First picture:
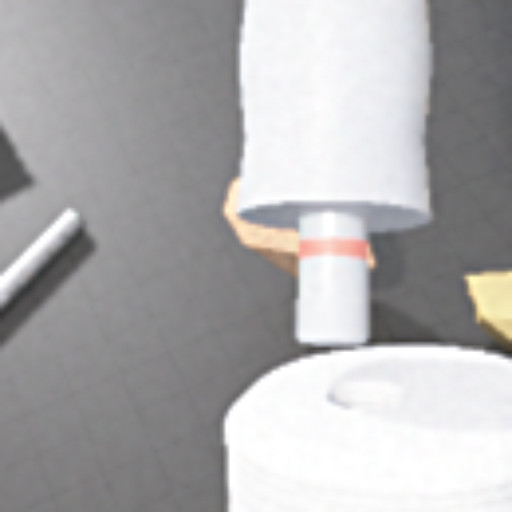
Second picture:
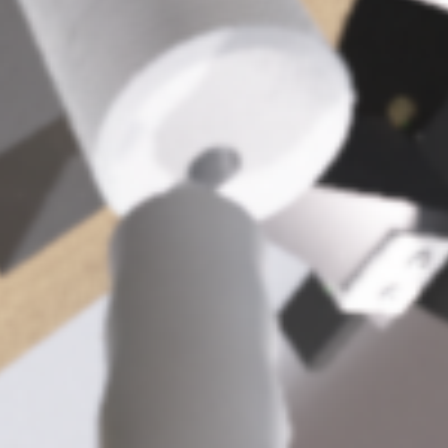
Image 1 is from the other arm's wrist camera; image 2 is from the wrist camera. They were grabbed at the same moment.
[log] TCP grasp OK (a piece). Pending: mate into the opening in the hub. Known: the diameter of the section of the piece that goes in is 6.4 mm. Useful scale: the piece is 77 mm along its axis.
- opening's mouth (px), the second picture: (213, 168)
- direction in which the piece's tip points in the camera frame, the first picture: [-0.01, 1.00, -0.07]
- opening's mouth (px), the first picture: (365, 395)
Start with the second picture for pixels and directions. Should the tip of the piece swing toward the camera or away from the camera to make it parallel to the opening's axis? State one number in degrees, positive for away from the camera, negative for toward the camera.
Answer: -19
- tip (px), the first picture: (332, 341)
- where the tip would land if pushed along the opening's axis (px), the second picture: (176, 180)
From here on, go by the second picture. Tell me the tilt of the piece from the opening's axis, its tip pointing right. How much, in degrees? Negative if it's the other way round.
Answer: 12
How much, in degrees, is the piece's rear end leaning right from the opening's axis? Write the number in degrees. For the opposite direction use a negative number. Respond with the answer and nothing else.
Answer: -12
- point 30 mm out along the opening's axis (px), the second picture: (309, 354)
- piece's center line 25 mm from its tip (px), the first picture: (335, 72)
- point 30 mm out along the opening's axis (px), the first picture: (361, 52)
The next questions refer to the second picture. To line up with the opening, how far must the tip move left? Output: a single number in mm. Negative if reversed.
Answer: -4.6
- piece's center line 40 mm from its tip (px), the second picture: (191, 427)
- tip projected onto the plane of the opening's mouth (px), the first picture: (333, 382)
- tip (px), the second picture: (186, 201)
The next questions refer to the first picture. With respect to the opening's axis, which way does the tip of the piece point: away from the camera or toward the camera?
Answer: toward
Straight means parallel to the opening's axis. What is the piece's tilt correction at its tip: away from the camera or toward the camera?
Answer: The tip needs 22° away from the camera.
